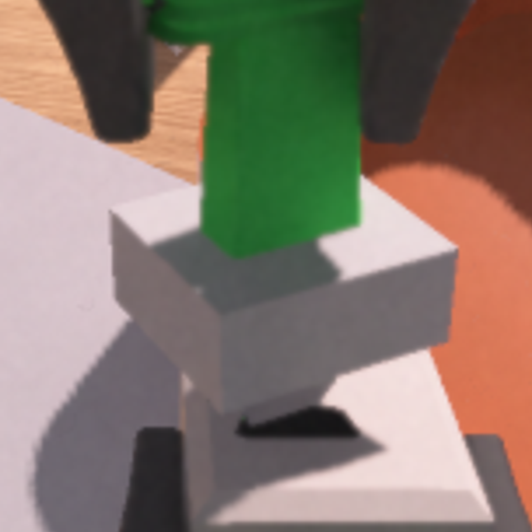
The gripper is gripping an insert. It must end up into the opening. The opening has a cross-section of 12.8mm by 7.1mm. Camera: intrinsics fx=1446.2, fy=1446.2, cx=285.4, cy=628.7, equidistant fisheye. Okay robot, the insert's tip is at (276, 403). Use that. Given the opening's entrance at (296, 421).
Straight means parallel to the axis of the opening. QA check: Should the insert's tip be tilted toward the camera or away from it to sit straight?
The tip should be tilted 8° toward the camera.
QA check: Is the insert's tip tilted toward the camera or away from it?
The tip is tilted 8° away from the camera.
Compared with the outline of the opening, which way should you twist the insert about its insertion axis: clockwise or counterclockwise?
Twist it clockwise.
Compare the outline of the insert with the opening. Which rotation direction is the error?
Counterclockwise
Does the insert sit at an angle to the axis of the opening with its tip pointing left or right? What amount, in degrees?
right, 1°
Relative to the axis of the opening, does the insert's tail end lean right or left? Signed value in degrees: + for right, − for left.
-1
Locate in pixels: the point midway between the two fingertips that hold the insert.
(256, 93)
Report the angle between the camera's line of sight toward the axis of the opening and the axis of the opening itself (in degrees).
61°
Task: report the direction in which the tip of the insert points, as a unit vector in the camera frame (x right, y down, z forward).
[-0.02, 0.71, 0.71]
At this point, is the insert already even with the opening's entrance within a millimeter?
yes
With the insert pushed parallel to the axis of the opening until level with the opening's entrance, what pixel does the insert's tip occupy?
(276, 409)
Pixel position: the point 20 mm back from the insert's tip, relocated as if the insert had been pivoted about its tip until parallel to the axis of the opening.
(286, 221)
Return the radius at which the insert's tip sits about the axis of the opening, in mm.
3.2 mm
